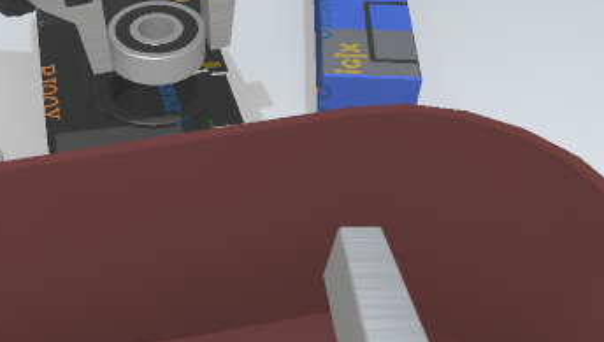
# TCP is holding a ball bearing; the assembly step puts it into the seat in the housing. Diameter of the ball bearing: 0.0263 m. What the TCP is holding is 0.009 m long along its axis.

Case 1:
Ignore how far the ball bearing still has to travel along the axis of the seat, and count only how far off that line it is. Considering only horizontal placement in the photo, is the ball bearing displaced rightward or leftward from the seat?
It's displaced rightward.
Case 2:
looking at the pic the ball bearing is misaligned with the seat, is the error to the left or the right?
to the right
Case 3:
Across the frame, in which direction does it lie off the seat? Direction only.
right
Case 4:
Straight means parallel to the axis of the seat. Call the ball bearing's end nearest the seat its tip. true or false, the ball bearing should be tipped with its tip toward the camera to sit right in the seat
true
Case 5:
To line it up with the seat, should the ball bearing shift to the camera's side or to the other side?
the other side
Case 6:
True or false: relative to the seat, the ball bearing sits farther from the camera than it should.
False
